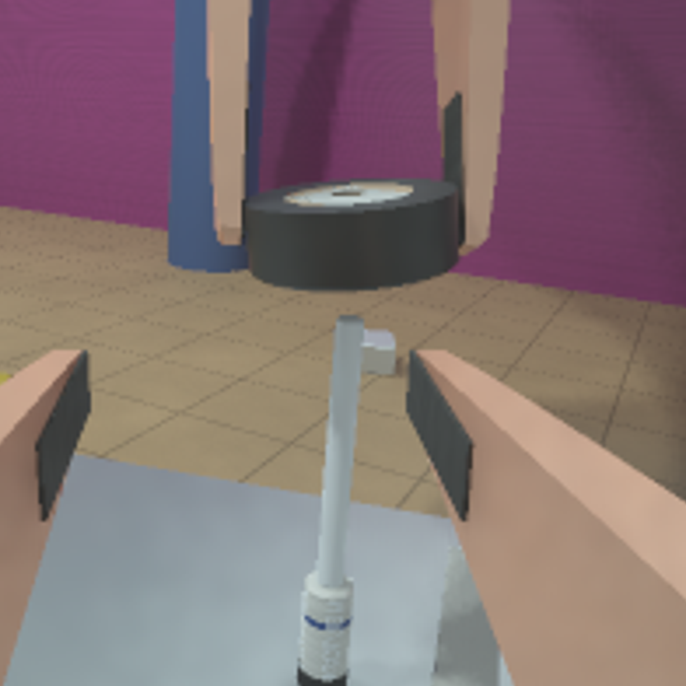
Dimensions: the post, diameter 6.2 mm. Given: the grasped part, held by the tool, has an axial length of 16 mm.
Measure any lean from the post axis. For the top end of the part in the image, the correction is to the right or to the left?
right
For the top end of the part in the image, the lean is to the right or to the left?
left
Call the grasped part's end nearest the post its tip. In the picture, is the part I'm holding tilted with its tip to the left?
No
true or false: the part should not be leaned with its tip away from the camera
true
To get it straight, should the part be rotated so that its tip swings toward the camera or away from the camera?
Toward the camera
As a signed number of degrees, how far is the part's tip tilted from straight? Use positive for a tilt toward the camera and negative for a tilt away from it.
-2.7°
